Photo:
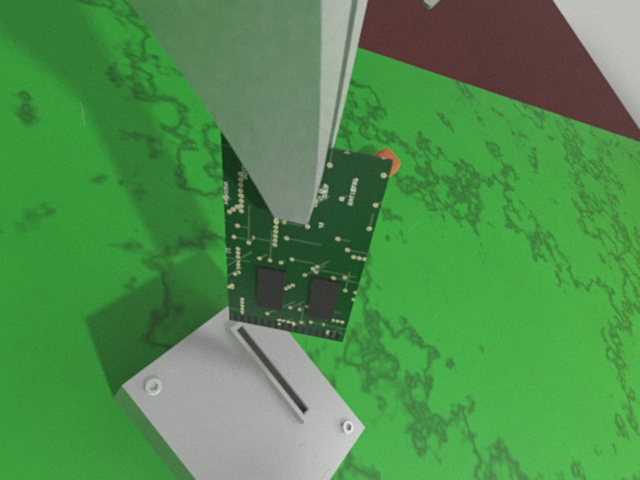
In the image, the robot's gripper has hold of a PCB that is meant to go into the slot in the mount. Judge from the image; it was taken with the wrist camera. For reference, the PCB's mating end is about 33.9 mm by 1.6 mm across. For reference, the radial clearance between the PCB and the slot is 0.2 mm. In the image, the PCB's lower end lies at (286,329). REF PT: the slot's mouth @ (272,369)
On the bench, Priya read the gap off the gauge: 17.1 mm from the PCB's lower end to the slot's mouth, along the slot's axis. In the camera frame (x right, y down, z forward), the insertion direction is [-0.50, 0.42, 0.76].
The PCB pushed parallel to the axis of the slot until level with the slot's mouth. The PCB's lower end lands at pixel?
(264,342)
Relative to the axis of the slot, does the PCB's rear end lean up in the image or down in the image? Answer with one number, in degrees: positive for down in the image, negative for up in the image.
-28
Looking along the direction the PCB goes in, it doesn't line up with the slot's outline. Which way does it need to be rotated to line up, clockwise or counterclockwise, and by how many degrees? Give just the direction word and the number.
clockwise 29
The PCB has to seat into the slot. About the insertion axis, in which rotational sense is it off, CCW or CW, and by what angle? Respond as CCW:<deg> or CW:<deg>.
CCW:29
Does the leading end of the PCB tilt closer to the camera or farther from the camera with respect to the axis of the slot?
Farther
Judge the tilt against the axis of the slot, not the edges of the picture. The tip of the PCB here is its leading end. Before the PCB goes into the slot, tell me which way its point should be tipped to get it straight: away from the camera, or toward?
Toward
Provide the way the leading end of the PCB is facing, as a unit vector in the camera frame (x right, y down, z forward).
[-0.13, 0.75, 0.65]
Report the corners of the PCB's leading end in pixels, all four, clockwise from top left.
(230,316), (343,338), (342,342), (229,320)
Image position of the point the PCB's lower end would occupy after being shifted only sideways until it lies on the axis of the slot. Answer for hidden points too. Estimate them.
(296,358)
